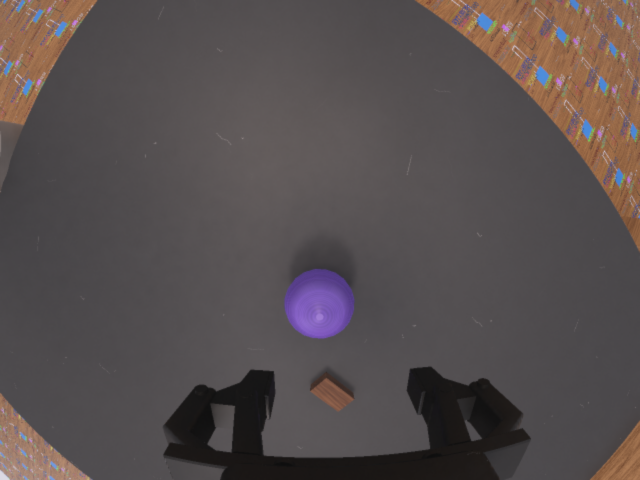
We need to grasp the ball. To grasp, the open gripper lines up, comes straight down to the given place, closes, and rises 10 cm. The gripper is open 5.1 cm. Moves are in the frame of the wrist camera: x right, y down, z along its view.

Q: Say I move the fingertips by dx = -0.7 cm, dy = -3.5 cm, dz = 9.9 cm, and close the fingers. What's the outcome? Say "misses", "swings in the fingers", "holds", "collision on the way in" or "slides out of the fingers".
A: misses

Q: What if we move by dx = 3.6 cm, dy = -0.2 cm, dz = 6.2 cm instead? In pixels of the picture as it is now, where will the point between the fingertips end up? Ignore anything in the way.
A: (397, 329)

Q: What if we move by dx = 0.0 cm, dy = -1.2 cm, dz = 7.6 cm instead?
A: (334, 309)
